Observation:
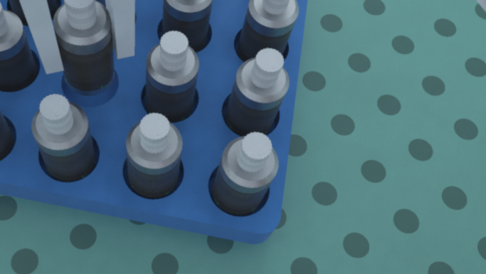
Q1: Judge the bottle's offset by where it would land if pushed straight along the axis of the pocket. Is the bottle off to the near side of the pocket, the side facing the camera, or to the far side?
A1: near

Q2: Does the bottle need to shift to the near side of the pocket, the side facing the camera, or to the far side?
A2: far
